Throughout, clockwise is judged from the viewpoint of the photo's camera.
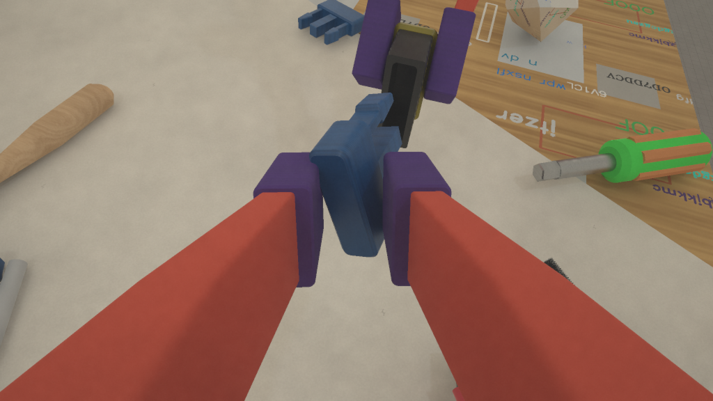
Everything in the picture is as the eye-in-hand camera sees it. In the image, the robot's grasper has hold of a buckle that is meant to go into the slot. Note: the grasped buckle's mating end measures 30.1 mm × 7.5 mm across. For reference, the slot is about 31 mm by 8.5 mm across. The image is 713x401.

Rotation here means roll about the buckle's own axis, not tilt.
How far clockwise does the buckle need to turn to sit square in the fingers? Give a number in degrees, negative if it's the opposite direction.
15

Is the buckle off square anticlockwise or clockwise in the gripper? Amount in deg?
15° anticlockwise
